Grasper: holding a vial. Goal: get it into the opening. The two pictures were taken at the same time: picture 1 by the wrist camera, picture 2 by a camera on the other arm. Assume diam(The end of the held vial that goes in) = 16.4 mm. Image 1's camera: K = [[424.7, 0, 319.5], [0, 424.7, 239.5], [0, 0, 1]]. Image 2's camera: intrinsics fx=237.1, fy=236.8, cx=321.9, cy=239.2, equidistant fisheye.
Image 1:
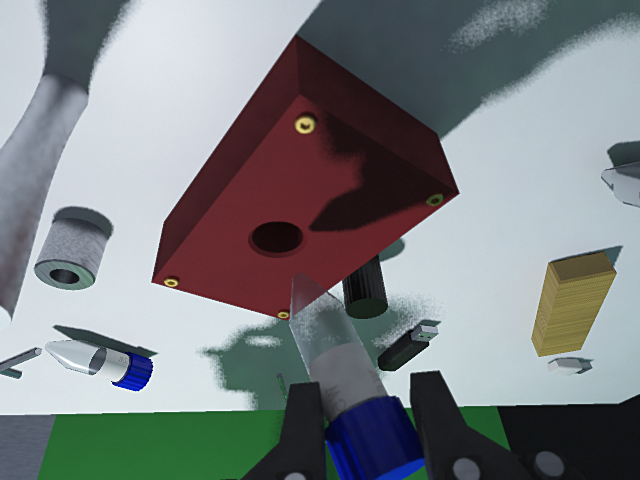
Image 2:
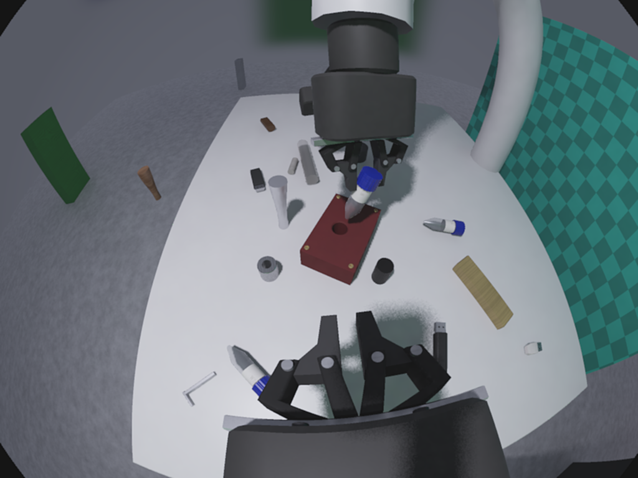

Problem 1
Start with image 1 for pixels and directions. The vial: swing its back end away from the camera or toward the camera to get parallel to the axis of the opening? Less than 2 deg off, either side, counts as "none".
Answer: Away
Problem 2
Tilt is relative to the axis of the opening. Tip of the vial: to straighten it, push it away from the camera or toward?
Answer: Toward
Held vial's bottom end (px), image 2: (347, 218)
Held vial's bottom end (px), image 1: (298, 276)
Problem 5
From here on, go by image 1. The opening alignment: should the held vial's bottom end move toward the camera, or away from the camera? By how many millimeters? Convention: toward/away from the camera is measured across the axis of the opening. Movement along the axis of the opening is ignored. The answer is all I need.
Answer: Away, 0.4 mm
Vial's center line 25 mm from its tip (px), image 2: (357, 200)
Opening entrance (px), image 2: (339, 227)
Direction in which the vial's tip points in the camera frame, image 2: [-0.32, 0.63, 0.71]
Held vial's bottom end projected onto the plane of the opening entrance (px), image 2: (345, 226)
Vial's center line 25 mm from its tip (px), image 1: (330, 346)
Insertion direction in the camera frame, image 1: [-0.07, -0.78, 0.62]
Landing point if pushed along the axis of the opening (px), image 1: (297, 239)
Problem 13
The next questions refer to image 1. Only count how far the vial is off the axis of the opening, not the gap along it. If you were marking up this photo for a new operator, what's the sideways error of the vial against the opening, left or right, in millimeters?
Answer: Right, 6.3 mm
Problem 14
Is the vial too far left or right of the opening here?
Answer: right
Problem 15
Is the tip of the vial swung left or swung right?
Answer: It's swung left.
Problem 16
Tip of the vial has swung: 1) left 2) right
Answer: 1
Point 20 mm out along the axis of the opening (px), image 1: (278, 293)
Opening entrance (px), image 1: (277, 240)
